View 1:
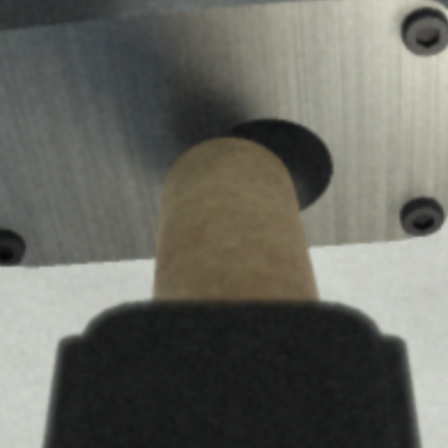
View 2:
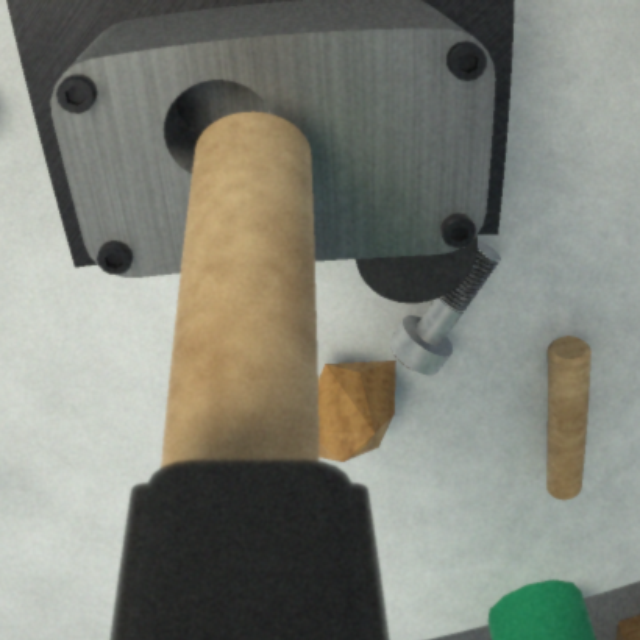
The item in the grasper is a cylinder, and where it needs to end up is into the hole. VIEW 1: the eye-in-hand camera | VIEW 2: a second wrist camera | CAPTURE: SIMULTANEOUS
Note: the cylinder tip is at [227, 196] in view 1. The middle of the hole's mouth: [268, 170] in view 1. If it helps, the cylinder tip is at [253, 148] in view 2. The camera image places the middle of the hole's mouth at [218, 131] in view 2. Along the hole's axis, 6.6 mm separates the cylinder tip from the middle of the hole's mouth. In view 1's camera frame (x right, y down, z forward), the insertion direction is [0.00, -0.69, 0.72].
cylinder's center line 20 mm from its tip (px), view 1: [232, 256]
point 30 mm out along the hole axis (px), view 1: [274, 324]
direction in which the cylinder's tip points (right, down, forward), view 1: [-0.03, -0.41, 0.91]
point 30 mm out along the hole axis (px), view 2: [210, 206]
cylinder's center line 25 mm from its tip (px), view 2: [248, 264]
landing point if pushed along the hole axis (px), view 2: [253, 135]
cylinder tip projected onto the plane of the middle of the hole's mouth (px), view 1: [227, 166]

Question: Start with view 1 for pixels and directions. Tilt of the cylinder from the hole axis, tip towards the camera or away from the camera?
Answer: away

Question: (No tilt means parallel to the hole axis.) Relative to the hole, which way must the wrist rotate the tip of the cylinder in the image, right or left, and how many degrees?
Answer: Right, 2 degrees

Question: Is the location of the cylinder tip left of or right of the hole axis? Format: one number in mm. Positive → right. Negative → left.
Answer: -6

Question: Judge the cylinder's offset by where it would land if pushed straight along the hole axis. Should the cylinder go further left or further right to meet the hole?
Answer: right

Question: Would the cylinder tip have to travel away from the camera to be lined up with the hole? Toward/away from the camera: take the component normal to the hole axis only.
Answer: yes

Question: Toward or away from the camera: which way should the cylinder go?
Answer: Away from the camera

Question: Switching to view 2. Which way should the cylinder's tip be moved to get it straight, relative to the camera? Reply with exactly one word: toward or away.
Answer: away

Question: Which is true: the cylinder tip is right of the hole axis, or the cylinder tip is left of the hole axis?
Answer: right

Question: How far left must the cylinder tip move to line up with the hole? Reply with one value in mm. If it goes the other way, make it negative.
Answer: +6
